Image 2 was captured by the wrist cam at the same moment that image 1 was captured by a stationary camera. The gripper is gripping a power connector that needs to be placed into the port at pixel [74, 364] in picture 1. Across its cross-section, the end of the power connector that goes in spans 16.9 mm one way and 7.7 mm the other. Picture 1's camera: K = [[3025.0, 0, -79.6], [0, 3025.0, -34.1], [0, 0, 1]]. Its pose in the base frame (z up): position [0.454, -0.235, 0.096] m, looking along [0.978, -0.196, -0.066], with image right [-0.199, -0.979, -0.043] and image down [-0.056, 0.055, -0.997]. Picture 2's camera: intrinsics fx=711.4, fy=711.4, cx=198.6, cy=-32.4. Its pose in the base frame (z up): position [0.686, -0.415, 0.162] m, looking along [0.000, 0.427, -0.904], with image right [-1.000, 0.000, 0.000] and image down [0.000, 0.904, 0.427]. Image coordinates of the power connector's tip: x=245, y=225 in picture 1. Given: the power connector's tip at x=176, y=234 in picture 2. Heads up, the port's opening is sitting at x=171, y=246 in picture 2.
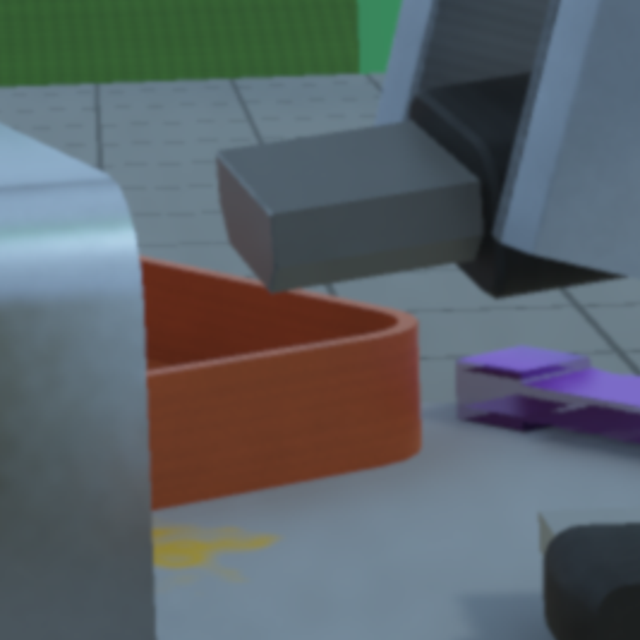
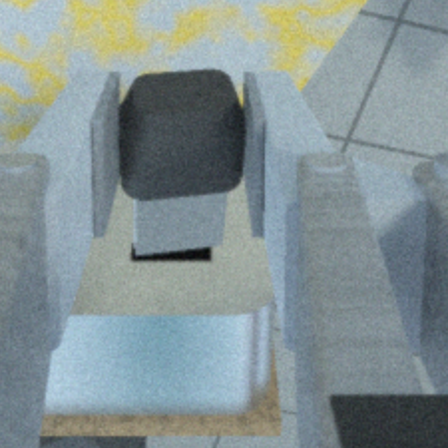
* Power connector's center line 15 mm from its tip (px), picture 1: x=420, y=197
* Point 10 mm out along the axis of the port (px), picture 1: x=191, y=354
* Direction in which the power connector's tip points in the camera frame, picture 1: [-0.98, 0.14, -0.14]
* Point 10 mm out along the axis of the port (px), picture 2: x=170, y=211
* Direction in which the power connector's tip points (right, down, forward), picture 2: [-0.05, 0.86, 0.51]
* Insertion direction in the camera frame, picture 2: [0.00, 0.90, 0.43]
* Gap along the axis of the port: 14.5 mm
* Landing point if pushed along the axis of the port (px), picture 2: x=177, y=287
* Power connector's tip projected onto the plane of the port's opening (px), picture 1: x=73, y=238
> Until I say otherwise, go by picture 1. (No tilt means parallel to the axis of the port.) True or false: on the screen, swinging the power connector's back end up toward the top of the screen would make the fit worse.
True
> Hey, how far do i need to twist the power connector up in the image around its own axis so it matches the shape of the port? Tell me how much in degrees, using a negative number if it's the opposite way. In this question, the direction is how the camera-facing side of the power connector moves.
+10
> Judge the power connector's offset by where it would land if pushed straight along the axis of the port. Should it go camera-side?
No.
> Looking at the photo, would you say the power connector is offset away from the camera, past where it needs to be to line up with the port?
No
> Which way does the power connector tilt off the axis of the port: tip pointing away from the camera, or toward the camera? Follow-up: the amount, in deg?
4° away
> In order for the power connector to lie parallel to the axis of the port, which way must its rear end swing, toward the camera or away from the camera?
Away
